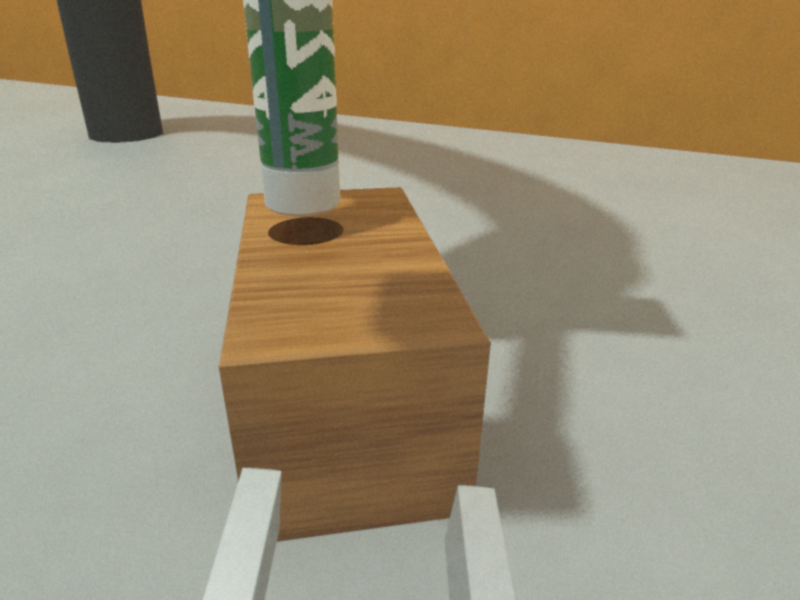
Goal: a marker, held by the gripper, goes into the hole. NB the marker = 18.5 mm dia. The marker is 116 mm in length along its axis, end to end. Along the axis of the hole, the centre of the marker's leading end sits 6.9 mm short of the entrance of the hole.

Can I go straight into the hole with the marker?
Yes. It's lined up and straight, so slide it straight in.
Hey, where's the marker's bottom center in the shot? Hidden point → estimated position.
x=303, y=204
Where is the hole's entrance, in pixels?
x=306, y=230
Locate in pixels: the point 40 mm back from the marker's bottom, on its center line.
x=290, y=26
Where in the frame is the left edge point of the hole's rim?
x=267, y=232
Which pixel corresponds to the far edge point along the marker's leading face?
x=302, y=194
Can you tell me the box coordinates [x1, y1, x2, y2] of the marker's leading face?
[269, 193, 336, 216]
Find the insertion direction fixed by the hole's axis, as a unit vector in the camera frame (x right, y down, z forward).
[-0.01, 0.88, 0.48]
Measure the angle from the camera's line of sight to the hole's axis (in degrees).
68°
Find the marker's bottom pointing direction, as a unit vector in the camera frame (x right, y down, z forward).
[-0.01, 0.88, 0.48]
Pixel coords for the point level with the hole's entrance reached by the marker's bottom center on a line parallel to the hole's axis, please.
x=305, y=230
